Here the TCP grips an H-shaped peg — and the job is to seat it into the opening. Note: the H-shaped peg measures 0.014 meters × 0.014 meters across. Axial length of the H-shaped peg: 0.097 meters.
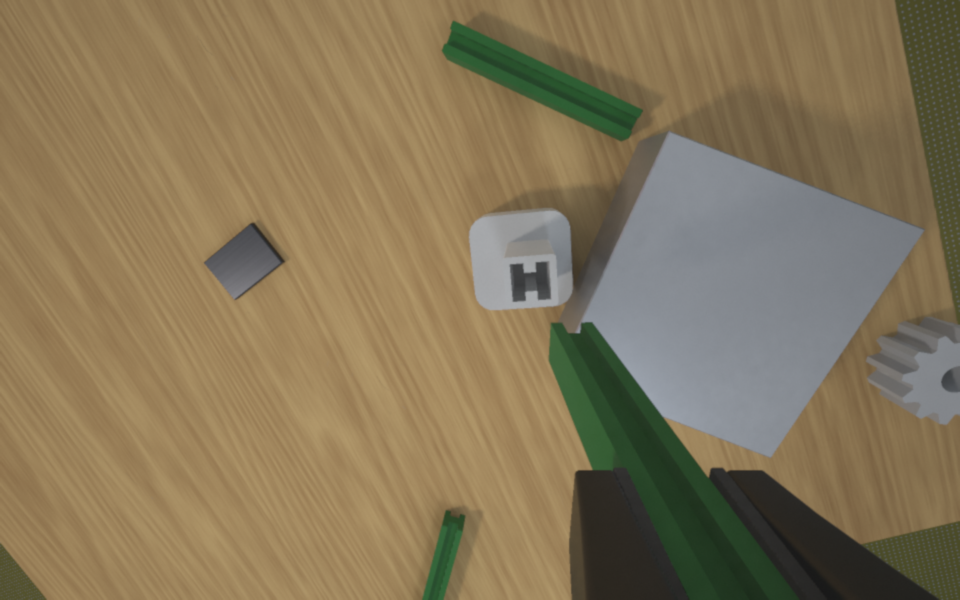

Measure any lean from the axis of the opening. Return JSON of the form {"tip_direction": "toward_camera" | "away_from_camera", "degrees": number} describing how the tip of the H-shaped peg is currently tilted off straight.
{"tip_direction": "toward_camera", "degrees": 6}
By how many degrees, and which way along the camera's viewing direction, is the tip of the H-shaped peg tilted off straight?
6° toward the camera
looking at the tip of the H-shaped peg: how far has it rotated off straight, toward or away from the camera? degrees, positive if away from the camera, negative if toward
-6°
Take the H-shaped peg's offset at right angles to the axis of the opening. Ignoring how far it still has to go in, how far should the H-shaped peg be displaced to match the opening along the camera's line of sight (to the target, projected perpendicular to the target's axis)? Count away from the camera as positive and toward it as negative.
-16 mm
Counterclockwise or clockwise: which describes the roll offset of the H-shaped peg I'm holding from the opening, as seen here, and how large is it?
Clockwise, 6°.
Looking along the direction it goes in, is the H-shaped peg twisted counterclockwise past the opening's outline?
No.
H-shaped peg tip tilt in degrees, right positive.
-6
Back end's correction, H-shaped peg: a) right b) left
b
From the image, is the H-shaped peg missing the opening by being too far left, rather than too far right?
No
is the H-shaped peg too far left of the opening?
no
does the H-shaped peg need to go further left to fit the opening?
yes
